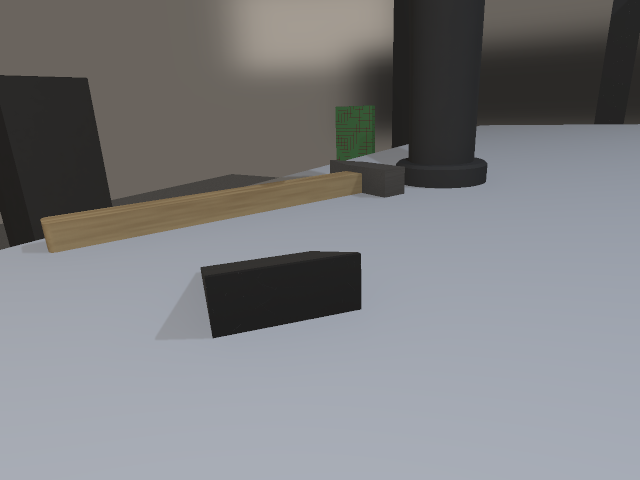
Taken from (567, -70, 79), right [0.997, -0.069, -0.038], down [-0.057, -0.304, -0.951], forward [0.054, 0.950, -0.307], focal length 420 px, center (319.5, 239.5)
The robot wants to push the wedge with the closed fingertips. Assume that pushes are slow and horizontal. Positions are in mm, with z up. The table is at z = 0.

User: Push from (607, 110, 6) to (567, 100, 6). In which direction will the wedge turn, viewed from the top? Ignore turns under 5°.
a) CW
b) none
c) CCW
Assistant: b
